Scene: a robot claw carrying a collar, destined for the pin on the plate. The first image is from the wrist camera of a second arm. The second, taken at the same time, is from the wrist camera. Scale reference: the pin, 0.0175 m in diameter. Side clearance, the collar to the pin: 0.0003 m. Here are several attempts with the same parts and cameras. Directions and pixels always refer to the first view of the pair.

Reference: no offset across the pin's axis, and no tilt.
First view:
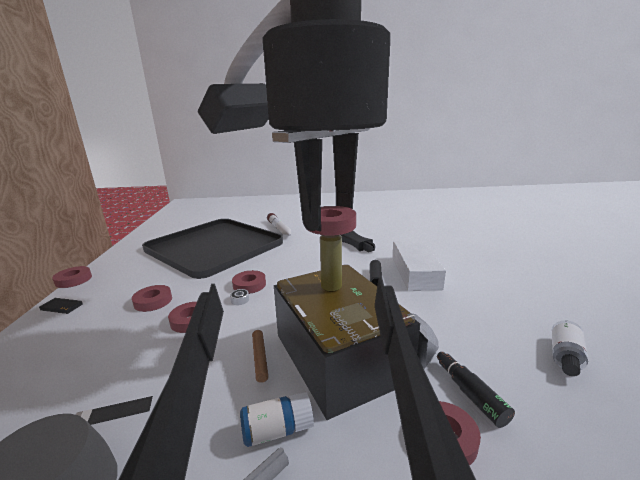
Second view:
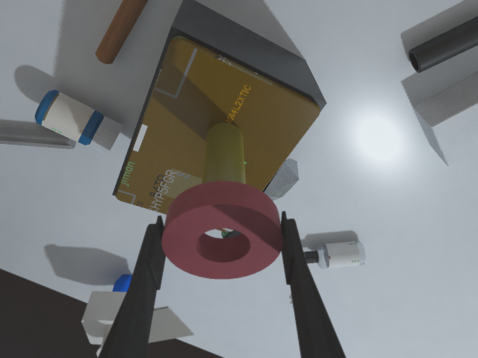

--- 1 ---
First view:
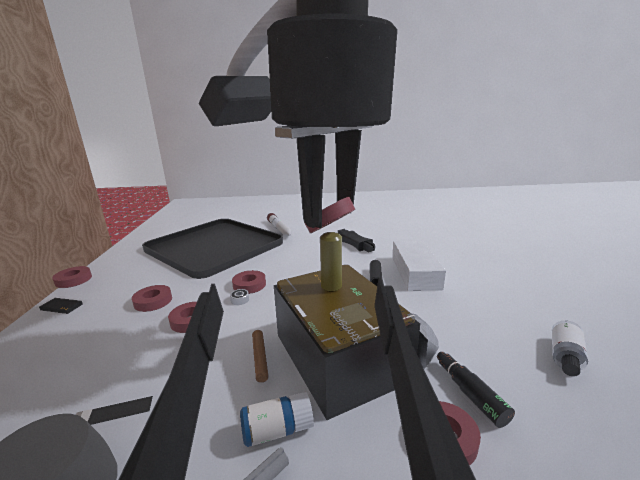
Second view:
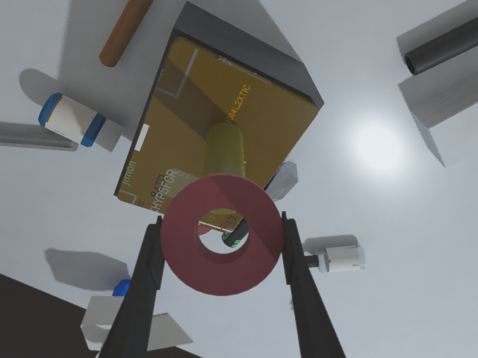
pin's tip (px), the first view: [330, 234]

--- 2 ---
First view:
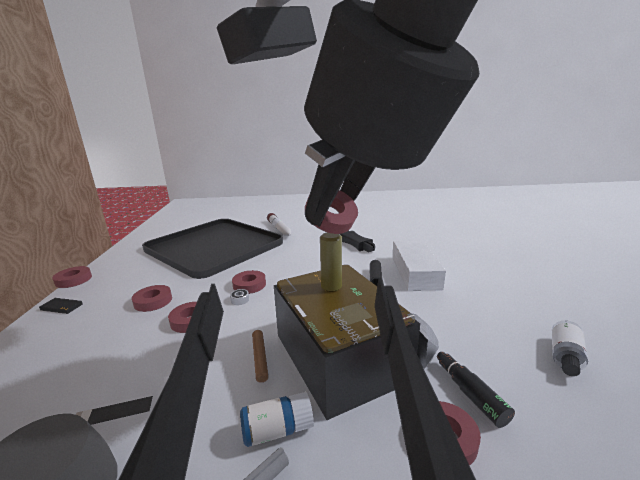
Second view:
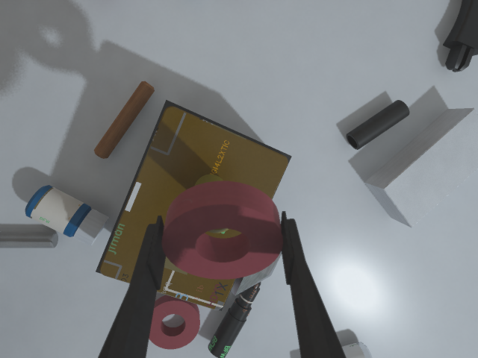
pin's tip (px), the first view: [330, 234]
